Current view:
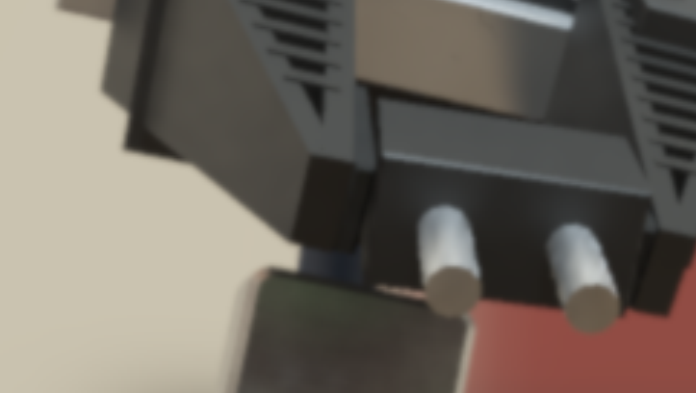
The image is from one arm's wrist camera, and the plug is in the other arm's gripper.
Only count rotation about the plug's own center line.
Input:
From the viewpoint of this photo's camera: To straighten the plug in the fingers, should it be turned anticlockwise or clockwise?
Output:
clockwise
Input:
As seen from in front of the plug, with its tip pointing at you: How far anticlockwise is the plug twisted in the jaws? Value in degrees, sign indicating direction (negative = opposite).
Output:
+5
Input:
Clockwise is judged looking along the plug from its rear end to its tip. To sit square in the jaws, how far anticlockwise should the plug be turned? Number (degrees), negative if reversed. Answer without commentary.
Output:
+5
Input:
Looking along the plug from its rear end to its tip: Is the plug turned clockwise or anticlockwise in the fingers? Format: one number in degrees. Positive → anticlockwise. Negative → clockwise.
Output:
-5
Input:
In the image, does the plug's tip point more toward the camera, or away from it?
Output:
toward
